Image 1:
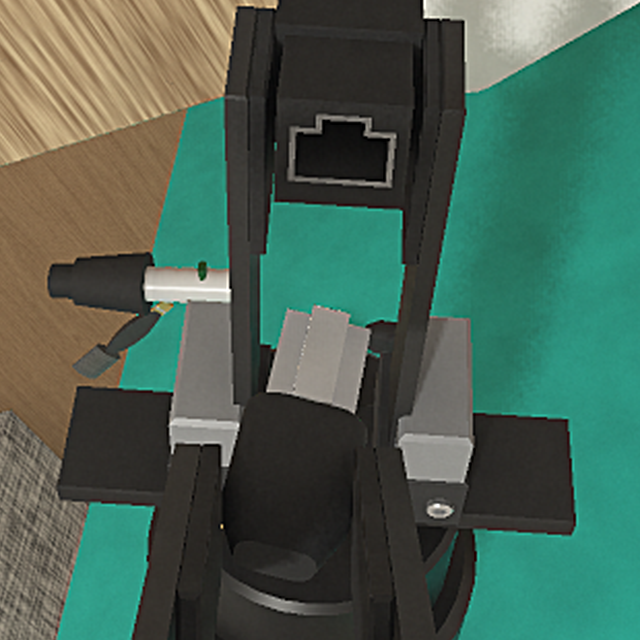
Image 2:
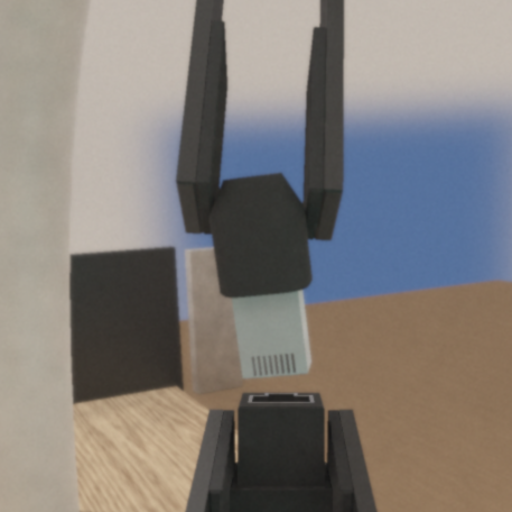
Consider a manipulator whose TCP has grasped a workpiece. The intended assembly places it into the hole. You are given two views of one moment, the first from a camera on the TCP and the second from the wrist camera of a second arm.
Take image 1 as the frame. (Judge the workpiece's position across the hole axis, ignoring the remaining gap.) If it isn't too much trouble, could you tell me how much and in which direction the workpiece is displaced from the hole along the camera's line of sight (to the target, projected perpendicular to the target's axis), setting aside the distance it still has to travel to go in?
23 mm away from the camera
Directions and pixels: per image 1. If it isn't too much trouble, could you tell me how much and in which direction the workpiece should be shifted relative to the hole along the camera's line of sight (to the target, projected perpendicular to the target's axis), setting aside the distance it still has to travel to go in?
23 mm toward the camera
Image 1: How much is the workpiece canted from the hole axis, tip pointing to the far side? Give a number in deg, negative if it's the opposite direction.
-8.5
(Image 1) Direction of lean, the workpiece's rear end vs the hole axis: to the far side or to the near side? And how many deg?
8.5 degrees to the far side
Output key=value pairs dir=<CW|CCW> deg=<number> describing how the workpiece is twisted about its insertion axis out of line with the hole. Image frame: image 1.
dir=CW deg=8.1
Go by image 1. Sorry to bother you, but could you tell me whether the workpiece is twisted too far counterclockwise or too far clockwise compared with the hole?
Clockwise
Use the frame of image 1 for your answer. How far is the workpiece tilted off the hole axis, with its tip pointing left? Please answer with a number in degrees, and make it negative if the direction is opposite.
-7.2
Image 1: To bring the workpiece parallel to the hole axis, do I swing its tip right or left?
Left
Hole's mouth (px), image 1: (341, 157)
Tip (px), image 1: (325, 332)
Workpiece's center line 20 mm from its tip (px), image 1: (297, 456)
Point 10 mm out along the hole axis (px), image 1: (338, 204)
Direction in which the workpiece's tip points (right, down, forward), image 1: [0.18, -0.71, 0.68]
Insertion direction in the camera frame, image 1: [0.05, -0.62, 0.79]
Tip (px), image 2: (277, 371)
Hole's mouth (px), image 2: (281, 398)
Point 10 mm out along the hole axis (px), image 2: (281, 351)
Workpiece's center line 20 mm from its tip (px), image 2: (263, 261)
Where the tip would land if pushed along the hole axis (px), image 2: (277, 422)
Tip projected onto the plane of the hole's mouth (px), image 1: (327, 286)
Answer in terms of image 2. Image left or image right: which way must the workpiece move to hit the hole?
Image right
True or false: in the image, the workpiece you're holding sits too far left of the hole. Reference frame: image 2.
True
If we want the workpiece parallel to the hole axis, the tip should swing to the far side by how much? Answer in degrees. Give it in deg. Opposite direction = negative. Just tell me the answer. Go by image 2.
-8.6
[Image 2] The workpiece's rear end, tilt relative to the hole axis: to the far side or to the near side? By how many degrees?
8.6 degrees to the near side
